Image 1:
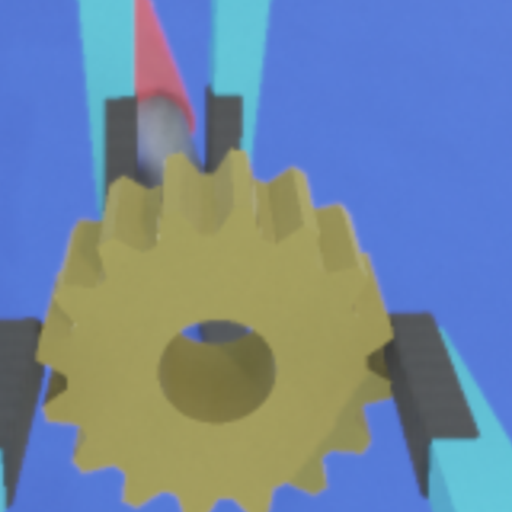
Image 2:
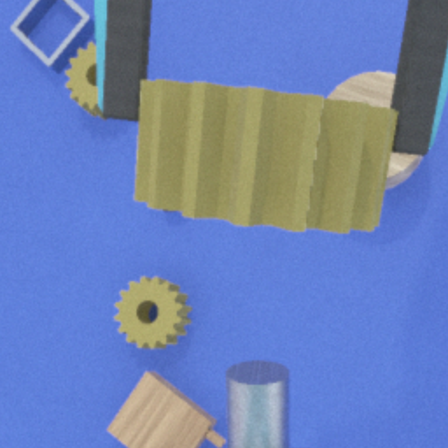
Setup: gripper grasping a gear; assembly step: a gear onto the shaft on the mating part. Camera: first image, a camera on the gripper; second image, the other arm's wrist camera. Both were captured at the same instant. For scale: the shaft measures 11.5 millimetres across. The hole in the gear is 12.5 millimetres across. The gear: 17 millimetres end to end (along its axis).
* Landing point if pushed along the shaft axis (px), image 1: (187, 205)
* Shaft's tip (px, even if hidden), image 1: (187, 237)
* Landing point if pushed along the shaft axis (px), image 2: (258, 383)

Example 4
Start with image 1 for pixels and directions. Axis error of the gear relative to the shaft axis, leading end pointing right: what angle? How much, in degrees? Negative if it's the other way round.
7.2
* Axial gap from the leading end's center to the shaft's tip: 29.3 mm
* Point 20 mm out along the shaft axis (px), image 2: (256, 261)
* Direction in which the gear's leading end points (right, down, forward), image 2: [-0.11, 0.95, 0.28]
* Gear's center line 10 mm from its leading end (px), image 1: (216, 340)

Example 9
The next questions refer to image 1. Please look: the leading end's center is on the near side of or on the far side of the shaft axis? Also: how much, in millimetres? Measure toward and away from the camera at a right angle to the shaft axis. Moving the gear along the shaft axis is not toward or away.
4.9 mm to the near side

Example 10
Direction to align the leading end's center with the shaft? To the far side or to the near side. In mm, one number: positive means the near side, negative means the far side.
-4.9
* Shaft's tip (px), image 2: (257, 372)
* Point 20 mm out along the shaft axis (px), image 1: (204, 300)
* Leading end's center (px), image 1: (215, 297)
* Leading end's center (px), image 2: (256, 210)
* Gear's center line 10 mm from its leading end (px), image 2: (264, 144)
